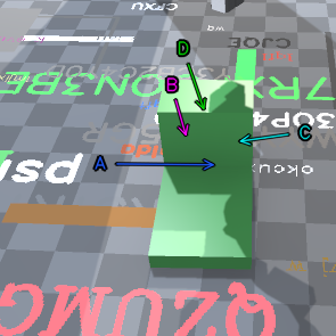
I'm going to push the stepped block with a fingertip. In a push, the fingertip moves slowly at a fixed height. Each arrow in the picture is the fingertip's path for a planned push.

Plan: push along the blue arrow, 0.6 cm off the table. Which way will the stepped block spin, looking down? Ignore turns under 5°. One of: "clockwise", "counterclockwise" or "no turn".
clockwise
